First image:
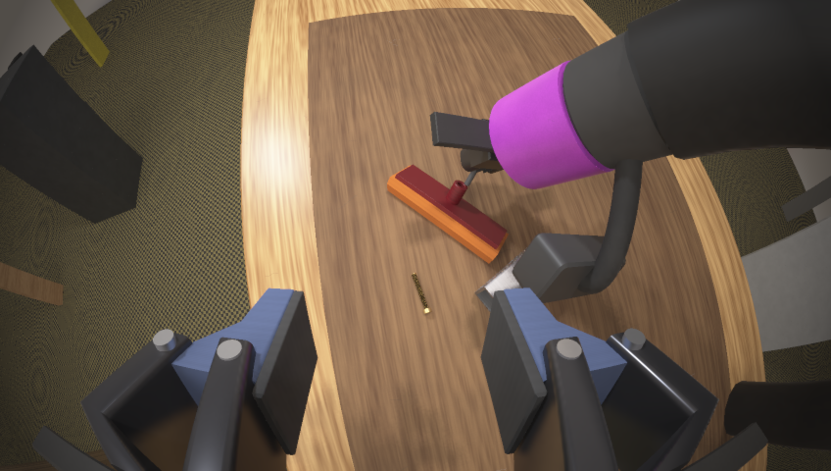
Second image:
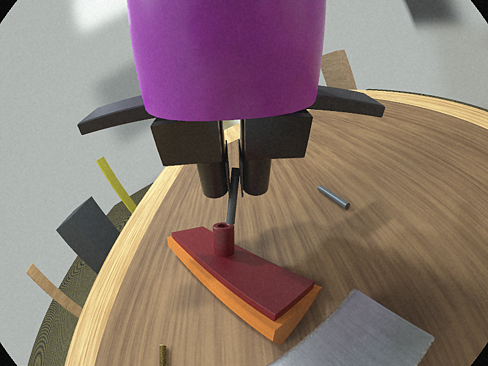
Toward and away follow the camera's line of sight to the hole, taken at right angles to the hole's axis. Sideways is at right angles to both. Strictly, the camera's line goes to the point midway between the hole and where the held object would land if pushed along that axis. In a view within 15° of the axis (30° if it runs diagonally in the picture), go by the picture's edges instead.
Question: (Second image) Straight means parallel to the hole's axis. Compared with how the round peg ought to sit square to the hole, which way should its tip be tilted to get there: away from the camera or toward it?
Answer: Away from the camera

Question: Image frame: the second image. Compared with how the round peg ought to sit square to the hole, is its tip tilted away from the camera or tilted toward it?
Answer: Toward it

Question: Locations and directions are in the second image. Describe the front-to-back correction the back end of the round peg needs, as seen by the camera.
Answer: Leaning toward the camera

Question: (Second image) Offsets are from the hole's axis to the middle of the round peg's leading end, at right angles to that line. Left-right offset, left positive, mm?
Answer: -4 mm

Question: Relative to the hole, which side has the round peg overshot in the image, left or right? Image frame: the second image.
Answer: Right

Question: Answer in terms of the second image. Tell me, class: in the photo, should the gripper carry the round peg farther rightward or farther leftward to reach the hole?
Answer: It should carry it farther leftward.

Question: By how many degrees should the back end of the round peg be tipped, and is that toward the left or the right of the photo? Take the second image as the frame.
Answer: 6°, toward the left.

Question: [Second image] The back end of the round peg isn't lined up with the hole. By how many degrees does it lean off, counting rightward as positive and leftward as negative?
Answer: +6°
